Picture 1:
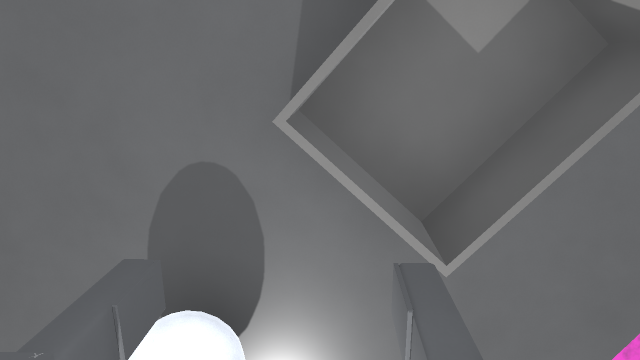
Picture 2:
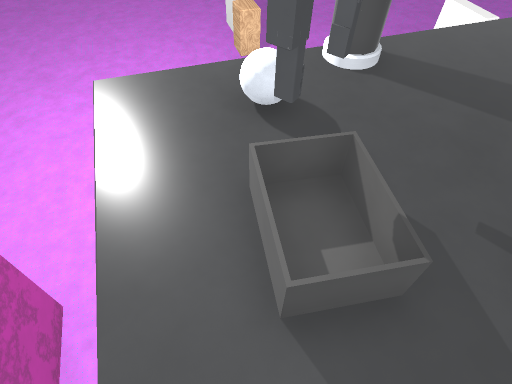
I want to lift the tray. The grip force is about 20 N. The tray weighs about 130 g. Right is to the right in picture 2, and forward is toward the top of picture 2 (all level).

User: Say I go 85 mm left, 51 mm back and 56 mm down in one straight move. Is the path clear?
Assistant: Yes
